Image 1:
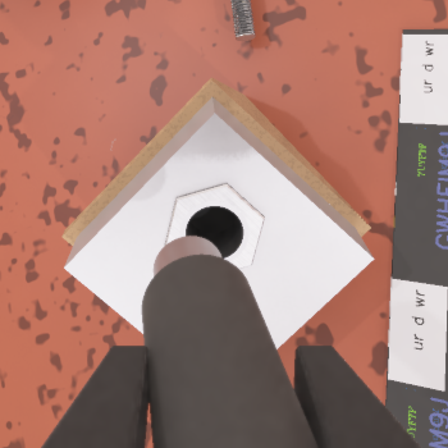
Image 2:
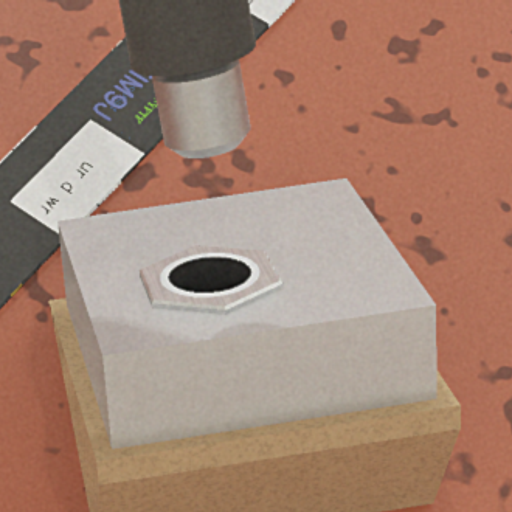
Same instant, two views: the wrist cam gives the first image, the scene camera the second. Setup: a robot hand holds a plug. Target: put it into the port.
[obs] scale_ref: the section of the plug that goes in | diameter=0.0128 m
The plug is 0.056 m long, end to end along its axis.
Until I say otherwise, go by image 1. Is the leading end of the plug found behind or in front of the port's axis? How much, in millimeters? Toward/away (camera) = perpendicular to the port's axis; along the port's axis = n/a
in front, 5.9 mm
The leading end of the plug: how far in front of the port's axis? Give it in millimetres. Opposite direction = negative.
+5.9
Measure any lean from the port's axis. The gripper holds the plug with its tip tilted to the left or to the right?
The tip is tilted to the left.
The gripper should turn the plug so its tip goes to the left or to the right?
So the tip goes to the right.
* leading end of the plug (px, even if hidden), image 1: (187, 263)
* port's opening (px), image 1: (214, 233)
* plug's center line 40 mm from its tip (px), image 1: (228, 428)
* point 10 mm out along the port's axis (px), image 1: (216, 254)
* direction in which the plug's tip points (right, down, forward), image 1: [-0.13, -0.20, 0.97]
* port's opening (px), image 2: (209, 274)
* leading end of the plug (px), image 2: (209, 147)
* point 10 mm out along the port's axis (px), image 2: (205, 216)
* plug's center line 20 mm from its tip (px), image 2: (186, 15)
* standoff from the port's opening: 24.7 mm
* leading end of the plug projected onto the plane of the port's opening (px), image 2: (219, 297)
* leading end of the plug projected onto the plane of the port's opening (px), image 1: (188, 209)
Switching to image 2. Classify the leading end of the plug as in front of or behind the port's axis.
in front
